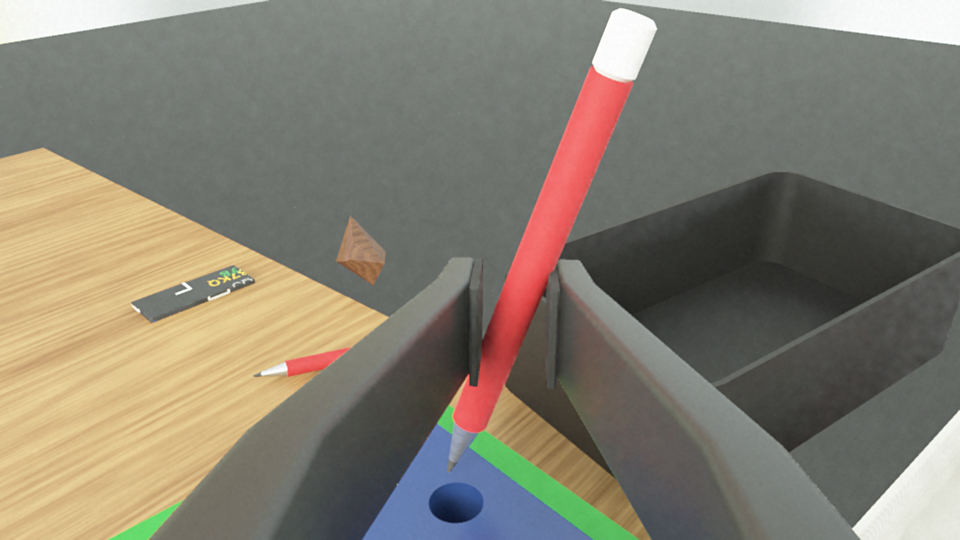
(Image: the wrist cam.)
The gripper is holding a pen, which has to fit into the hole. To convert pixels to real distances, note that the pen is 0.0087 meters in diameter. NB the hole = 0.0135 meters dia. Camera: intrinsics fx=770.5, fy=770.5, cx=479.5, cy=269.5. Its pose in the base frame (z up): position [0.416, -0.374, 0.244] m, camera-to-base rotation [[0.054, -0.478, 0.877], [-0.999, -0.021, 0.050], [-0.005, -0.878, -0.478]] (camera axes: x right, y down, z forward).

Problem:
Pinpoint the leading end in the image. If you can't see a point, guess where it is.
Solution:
(448, 471)
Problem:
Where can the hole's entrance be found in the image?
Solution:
(456, 502)
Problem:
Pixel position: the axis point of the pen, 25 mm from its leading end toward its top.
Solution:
(480, 394)
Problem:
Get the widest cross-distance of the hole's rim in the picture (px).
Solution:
55
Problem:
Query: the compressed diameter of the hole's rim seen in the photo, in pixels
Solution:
41
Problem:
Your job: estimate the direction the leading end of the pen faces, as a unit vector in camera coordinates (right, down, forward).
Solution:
[-0.32, 0.84, 0.44]
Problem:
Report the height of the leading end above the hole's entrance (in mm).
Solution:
2.6
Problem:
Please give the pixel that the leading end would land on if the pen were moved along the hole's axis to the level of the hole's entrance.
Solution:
(449, 478)
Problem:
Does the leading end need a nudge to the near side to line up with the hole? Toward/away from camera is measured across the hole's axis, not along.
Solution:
Yes
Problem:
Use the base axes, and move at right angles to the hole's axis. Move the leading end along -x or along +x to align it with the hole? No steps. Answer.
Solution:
-x
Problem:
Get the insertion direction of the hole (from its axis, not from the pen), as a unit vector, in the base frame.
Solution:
[0.00, 0.00, -1.00]
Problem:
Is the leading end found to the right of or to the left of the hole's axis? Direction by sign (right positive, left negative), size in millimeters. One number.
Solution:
-1.6
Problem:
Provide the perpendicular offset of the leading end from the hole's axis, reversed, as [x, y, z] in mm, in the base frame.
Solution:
[-7.9, -2.4, 0.0]
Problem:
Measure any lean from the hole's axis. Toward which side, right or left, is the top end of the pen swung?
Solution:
right
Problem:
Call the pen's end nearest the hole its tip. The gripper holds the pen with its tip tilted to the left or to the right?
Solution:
The tip is tilted to the left.
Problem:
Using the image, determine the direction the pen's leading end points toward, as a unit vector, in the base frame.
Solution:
[-0.03, 0.32, -0.95]
